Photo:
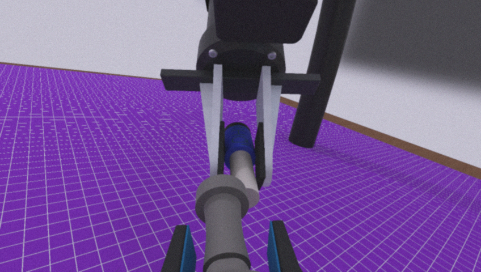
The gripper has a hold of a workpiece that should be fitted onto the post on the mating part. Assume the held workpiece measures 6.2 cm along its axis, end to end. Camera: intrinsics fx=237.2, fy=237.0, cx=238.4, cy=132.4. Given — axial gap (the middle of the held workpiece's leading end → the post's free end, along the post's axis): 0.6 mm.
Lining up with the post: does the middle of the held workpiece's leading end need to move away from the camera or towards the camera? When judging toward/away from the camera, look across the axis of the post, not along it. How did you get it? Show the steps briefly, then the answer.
Leading end at [221, 194], post at [245, 198]
Gap along the axis ≈ 0.6 mm
Pushed straight on, it lands at [221, 193]
Its miss has a component of 7.7 px towards the camera
Scale that way ≈ 1.66 px/mm
Offset = 7.7 / 1.66 = 4.6 mm
=> away
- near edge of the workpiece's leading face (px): [219, 174]
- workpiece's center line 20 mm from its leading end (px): [224, 230]
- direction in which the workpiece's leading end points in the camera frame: [-0.12, -0.46, 0.88]
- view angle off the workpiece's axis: 42°
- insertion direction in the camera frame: [-0.07, -0.46, 0.89]
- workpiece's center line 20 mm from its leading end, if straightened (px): [221, 230]
